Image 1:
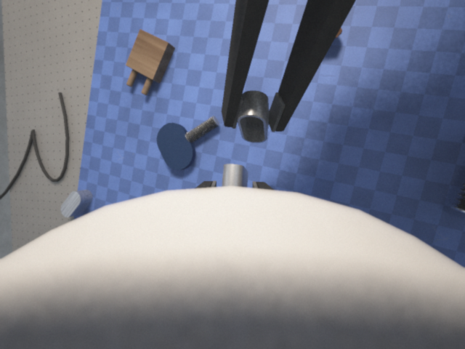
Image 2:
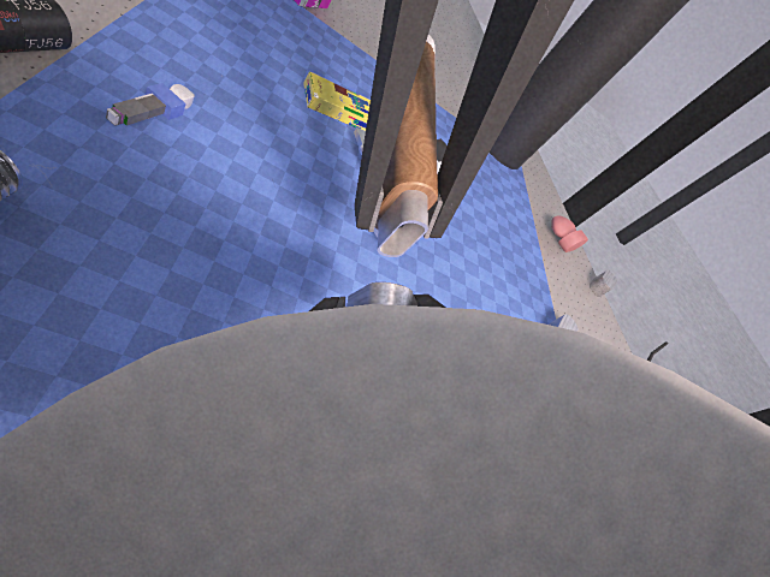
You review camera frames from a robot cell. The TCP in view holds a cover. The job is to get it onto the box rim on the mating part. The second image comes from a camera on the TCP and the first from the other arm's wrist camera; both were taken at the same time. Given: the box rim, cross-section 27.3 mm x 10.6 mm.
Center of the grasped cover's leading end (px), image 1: (253, 130)
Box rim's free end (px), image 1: (236, 169)
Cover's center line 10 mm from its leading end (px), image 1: (254, 115)
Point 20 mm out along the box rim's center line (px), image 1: (239, 133)
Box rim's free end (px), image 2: (401, 240)
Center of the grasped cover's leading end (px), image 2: (378, 294)
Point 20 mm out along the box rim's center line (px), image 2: (400, 289)
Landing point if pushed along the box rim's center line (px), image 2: (381, 237)
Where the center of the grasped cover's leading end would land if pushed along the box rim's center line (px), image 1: (250, 170)
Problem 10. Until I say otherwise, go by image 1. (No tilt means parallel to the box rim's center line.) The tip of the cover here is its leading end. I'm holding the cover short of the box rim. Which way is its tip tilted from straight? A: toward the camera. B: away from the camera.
A
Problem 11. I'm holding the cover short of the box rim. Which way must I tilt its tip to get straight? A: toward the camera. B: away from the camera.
B
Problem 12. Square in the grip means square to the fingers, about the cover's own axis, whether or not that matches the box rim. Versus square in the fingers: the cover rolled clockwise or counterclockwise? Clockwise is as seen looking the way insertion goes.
Clockwise
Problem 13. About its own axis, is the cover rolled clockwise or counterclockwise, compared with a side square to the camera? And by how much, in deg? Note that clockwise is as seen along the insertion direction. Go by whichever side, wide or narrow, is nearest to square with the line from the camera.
Clockwise, 8°
